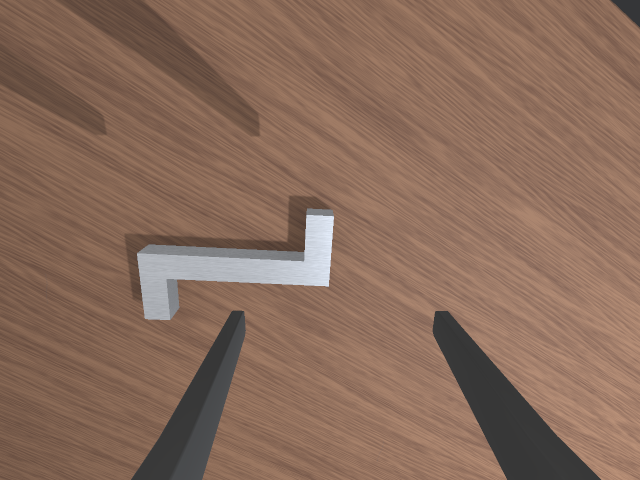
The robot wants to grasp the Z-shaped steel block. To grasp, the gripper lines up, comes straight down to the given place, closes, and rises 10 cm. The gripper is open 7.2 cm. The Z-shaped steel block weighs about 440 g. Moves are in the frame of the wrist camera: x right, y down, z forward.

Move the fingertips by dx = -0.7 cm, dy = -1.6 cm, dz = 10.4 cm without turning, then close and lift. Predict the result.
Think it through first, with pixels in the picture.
Open fingertips: (268, 261) and (373, 261)
Their height above the table: 1.1 cm
Way in: a finger hits the Z-shaped steel block at (261, 259).
Answer: A finger hits the Z-shaped steel block on the way in.

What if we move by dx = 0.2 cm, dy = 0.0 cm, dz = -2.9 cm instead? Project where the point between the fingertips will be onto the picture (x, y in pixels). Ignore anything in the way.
(352, 345)

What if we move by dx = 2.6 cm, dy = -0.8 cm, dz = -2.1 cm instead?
(425, 312)

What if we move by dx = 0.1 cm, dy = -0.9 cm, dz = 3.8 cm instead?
(337, 285)
